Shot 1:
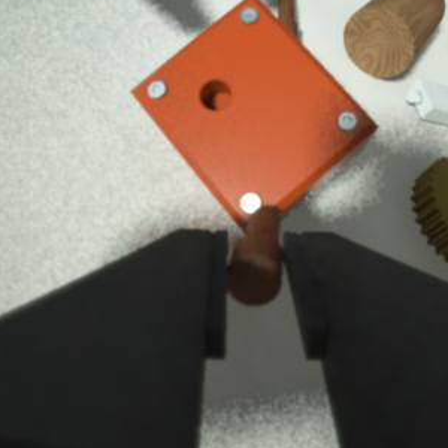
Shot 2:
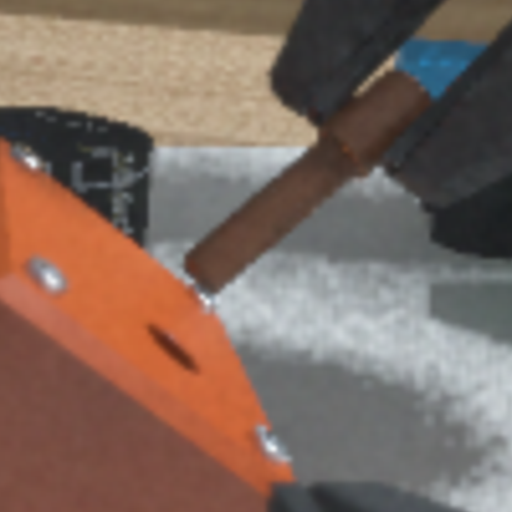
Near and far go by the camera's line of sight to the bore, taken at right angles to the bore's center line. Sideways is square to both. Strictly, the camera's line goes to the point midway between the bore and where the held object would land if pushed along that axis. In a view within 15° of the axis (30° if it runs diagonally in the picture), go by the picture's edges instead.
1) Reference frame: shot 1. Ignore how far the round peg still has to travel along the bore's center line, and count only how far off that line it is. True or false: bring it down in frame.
False

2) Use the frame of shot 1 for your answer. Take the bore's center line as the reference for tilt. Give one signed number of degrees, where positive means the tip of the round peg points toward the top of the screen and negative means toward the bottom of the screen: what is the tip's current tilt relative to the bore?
18

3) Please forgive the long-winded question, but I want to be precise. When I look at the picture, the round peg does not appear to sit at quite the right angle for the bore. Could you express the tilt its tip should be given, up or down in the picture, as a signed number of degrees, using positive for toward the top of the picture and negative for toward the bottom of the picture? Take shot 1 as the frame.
-18°

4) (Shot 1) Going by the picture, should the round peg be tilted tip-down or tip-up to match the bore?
tip-down

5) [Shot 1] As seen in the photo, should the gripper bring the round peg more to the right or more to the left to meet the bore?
It should bring it more to the left.
